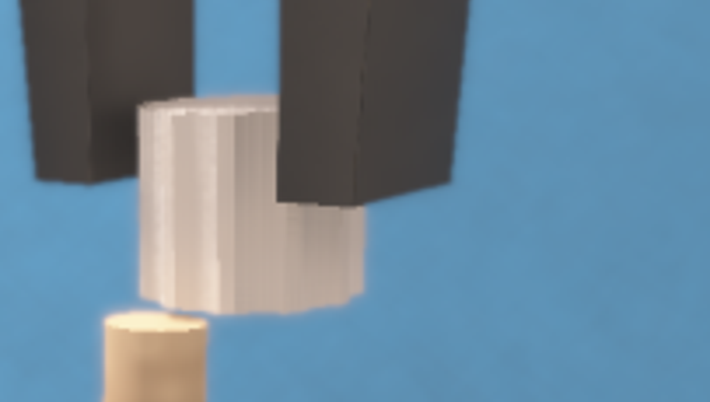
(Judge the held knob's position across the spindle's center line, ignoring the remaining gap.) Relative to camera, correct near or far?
Near
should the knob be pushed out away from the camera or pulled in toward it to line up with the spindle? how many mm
pulled in toward the camera, 7 mm
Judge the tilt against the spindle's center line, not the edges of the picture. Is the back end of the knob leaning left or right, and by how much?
Left, 2°
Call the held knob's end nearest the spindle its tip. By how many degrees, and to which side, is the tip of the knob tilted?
2° to the right
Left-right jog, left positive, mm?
7 mm
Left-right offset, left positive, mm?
-7 mm
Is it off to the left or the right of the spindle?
right
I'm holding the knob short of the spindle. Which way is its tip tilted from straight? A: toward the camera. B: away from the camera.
B
